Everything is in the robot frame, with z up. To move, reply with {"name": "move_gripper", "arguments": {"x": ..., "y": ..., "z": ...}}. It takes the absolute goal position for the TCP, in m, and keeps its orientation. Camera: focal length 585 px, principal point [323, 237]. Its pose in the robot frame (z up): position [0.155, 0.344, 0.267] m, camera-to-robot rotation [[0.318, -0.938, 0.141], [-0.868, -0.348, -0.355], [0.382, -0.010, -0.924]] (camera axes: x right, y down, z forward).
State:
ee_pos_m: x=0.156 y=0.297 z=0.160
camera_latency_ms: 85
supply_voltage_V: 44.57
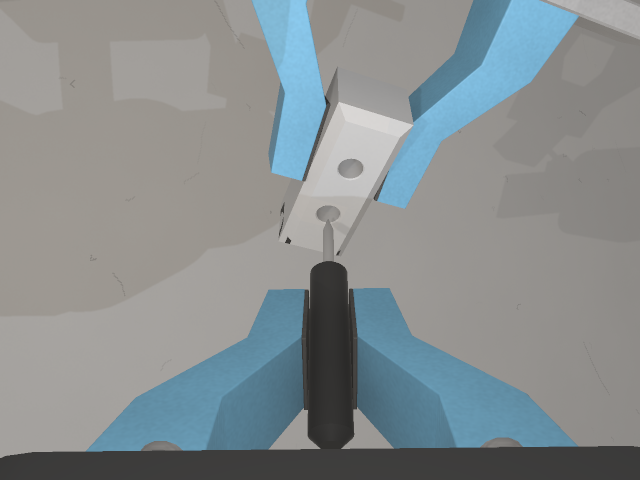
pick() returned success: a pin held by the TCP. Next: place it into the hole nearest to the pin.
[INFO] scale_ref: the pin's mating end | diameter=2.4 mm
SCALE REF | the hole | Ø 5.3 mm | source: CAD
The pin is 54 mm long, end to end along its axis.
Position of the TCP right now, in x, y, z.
x=0.156 y=0.297 z=0.160
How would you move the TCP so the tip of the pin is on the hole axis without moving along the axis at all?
{"name": "move_gripper", "arguments": {"x": 0.157, "y": 0.298, "z": 0.161}}
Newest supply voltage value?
44.57 V
